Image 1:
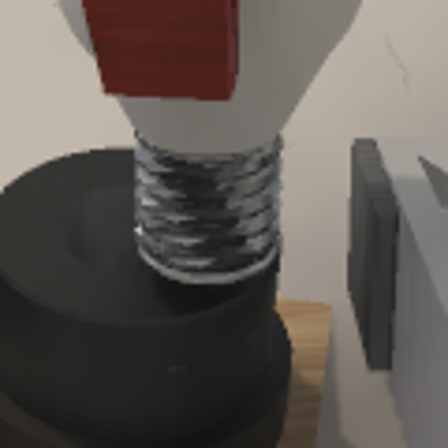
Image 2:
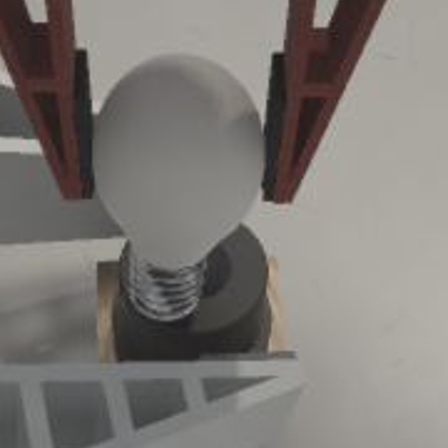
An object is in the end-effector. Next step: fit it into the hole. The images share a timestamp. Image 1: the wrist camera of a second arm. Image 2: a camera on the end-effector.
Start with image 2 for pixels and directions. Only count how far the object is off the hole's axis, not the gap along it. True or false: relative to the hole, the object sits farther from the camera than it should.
False
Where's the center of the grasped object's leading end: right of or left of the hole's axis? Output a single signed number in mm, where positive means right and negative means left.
-5
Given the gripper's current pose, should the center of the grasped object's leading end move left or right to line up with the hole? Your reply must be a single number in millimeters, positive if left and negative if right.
-5
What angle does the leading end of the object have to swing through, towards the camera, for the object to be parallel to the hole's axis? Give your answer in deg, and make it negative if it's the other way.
-4
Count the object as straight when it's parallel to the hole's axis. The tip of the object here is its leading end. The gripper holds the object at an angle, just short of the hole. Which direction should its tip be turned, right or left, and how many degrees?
Right, 4 degrees
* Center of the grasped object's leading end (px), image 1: (207, 248)
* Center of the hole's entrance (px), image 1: (132, 227)
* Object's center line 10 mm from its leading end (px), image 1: (208, 141)
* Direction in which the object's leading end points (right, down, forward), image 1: [0.03, 0.87, 0.49]
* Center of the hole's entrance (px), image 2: (193, 267)
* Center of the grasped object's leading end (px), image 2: (164, 293)
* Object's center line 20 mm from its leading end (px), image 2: (174, 195)
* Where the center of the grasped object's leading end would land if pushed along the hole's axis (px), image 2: (164, 304)
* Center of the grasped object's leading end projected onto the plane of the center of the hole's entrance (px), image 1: (205, 274)
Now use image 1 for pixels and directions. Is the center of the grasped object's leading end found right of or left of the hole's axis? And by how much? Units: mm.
6 mm right
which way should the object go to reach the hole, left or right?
left
